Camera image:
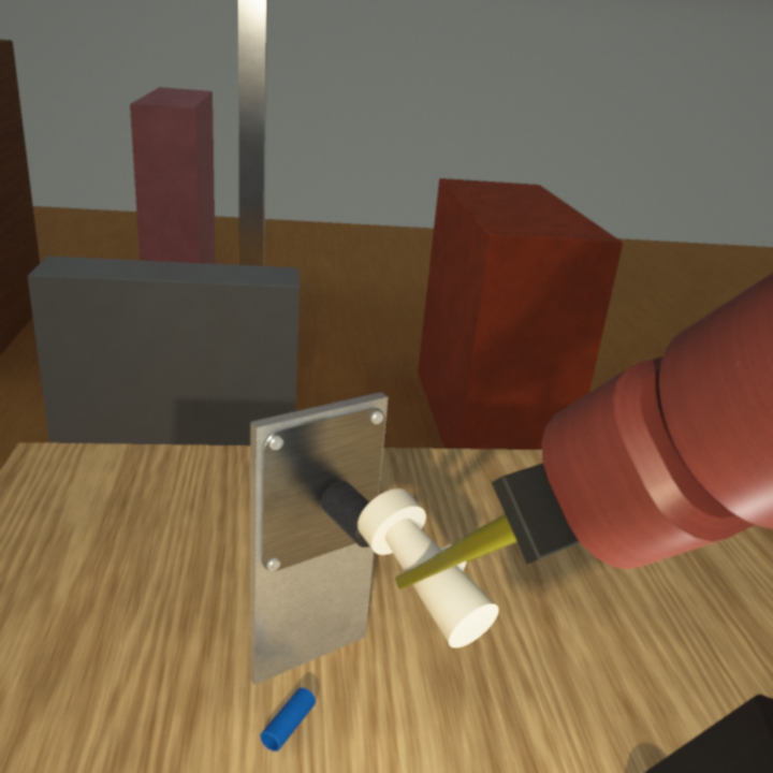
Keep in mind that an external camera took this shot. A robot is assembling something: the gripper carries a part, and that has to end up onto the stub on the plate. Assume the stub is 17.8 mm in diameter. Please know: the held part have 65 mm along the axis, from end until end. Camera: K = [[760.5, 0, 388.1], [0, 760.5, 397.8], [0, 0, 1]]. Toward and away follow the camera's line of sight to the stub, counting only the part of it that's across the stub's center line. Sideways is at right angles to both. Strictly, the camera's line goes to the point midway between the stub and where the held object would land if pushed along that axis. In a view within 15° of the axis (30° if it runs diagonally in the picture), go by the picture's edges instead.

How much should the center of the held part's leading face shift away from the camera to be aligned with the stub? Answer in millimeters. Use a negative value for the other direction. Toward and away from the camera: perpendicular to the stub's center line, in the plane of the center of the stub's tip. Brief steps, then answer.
Leading end at x=384, y=512, stub at x=374, y=533
Gap along the axis ≈ 6.0 mm
Pushed straight on, it lands at x=376, y=505
Its miss has a component of 16.9 px toward the camera
Scale that way ≈ 1.48 px/mm
Offset = 16.9 / 1.48 = 11.4 mm
Final answer: 11.4
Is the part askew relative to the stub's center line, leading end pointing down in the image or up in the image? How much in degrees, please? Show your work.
Leading end at x=384, y=512
50 mm back along its center line: x=451, y=597
If it were straight, that would be at x=457, y=578
The difference has a component of 17.8 px down in the image
At about 2.59 px/mm, that's 17.8 / 2.59 = 6.9 mm
Its rear end leans asin(6.9 / 50) = 8° that way, so its leading end points up in the image
Final answer: Up, 8 deg
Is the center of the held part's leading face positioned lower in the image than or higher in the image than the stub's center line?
Higher
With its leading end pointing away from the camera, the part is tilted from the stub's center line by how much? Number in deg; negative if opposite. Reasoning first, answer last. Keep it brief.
If it were straight, the part would be seen about 50° from end-on
It's seen about 58° from end-on
Its rear end leans 58 - 50 = 8° away from the camera, so its leading end points toward the camera
Final answer: -8
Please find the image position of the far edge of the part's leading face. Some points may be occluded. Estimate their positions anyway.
x=396, y=523
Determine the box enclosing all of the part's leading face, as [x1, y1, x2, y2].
[357, 488, 410, 535]
